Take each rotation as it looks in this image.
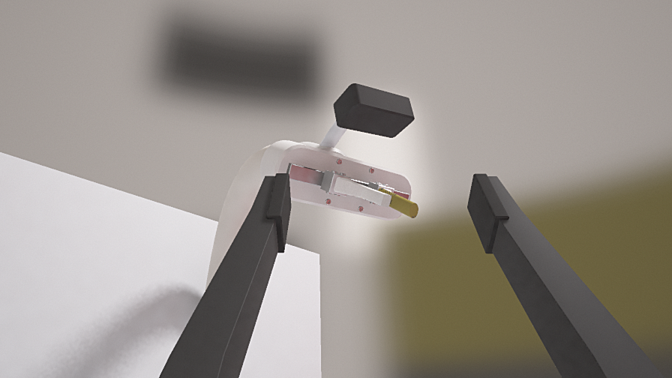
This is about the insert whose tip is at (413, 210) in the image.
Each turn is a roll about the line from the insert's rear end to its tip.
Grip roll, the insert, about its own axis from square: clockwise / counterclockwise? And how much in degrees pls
counterclockwise, 17°
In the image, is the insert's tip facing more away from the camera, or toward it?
toward
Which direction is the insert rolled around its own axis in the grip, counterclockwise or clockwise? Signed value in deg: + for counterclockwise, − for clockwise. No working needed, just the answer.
17
